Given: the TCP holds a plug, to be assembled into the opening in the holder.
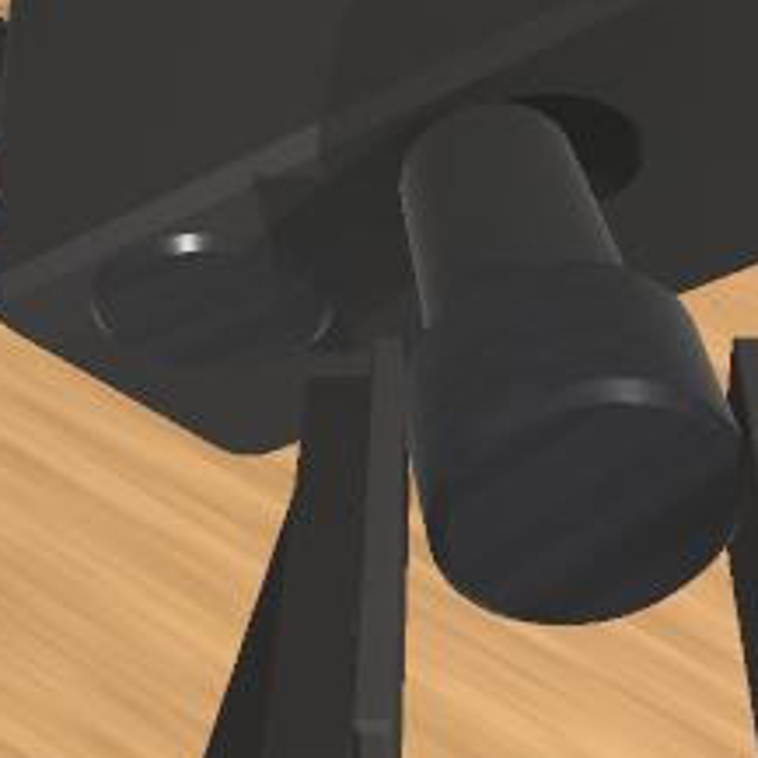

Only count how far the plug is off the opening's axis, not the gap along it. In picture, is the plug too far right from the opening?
No
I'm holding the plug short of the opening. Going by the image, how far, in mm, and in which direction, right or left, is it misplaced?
5 mm, left
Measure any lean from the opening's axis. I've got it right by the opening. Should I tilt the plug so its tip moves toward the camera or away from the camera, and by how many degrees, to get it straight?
Tip toward the camera, 20°
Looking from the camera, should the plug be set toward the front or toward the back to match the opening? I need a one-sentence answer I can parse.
It should be set toward the back.
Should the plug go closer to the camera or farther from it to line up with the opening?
Farther
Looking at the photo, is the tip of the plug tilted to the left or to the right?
To the left.
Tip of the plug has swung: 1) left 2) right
1
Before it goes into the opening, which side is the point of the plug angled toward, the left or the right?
It's angled toward the left.
